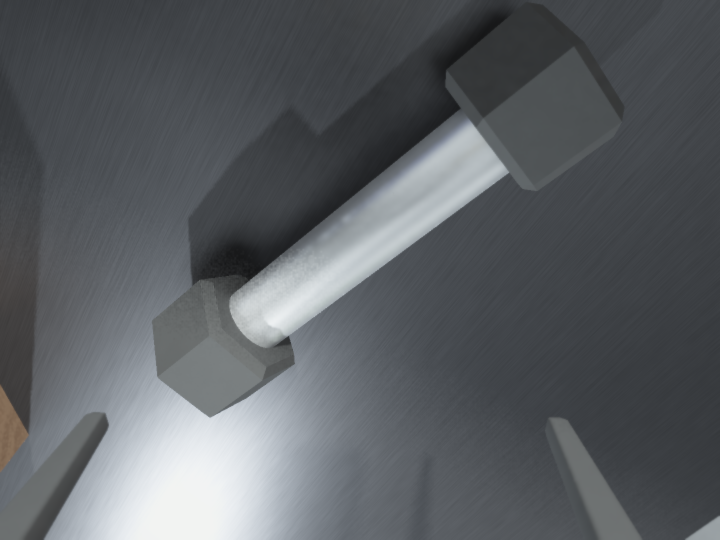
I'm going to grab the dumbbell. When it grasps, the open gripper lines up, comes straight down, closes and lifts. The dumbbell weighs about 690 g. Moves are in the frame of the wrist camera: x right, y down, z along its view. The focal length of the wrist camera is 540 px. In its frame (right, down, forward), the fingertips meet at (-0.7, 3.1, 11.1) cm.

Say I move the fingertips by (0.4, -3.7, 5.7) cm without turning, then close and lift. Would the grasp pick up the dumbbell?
No.

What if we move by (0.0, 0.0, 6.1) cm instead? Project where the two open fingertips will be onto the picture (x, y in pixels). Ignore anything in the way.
(196, 366) and (479, 369)

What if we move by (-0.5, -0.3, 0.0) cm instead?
(83, 406) and (521, 411)

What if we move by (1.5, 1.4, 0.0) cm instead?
(182, 486) and (622, 493)
